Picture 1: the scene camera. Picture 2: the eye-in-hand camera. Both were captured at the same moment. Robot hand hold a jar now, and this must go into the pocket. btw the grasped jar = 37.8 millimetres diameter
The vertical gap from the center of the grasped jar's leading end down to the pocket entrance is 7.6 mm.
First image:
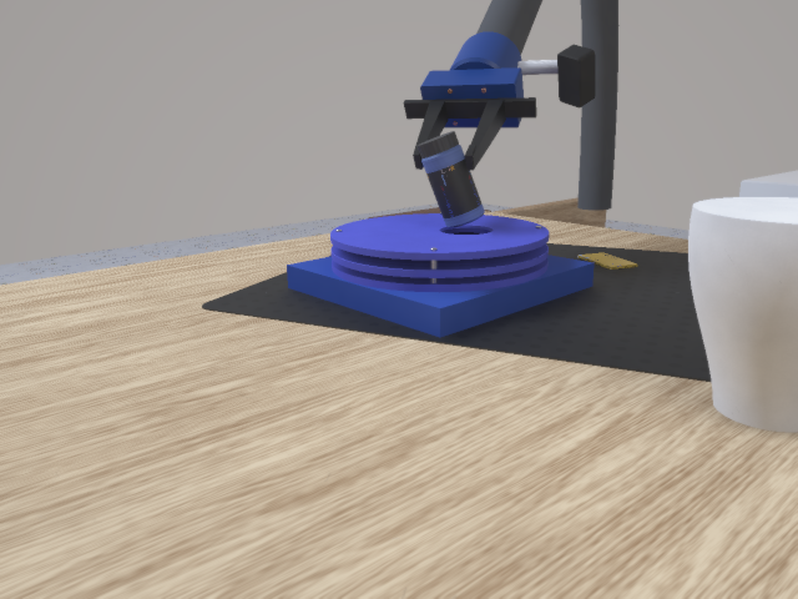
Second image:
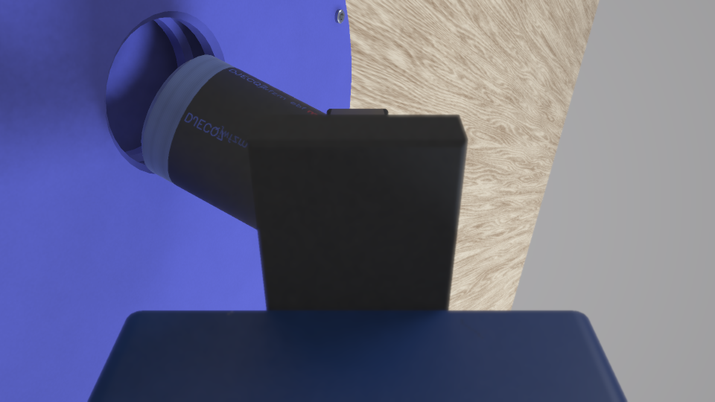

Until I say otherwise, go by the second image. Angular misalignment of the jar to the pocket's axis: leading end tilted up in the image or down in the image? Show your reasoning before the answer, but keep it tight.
Leading end at [180, 112]
10 mm back along its center line: [209, 127]
If it were straight, that would be at [206, 119]
The difference has a component of 7.5 px down in the image
At about 3.51 px/mm, that's 7.5 / 3.51 = 2.1 mm
Its rear end leans asin(2.1 / 10) = 12° that way, so its leading end points up in the image
So: Up
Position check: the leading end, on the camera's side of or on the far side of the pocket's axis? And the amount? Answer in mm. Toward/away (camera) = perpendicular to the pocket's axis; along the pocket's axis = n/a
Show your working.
The second image: leading end at [180, 112], pocket at [173, 95]
The first image: leading end at [466, 220], pocket at [466, 229]
Let g be the gap along the axis, d the offset away from the second image's camera, and s the offset downward in the second image
s ≈ 4.3 mm
In the second image it looks 2.9 mm out along the axis: 0.72 g + 0.7 d - 0.01 s = 2.9
In the first image it looks 8.5 mm out along the axis: 0.98 g - 0.12 d + 0.13 s = 8.5
Solving: g = 7.7 mm, d = -3.7 mm
So: Camera's side, 3.7 mm
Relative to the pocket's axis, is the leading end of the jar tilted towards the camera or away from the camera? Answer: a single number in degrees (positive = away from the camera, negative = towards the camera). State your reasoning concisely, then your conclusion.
Leading end at [180, 112]
10 mm back along its center line: [209, 127]
If it were straight, that would be at [206, 119]
The difference has a component of 6.6 px away from the camera
At about 2.36 px/mm, that's 6.6 / 2.36 = 2.8 mm
Its rear end leans asin(2.8 / 10) = 16° that way, so its leading end points towards the camera
So: -16
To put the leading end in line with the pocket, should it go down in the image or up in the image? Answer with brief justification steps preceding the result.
Leading end at [180, 112], pocket at [173, 95]
Gap along the axis ≈ 7.6 mm
Pushed straight in, it lands at [160, 107]
Its miss has a component of 14.3 px down in the image
Scale that way ≈ 3.36 px/mm
Offset = 14.3 / 3.36 = 4.3 mm
So: Up
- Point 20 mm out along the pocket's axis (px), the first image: [466, 208]
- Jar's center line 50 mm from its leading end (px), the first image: [447, 169]
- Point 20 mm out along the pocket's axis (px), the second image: [224, 109]
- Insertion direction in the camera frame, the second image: [-0.87, -0.27, 0.42]
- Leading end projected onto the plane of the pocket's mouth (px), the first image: [466, 228]
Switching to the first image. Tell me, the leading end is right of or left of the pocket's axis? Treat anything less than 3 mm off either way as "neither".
neither
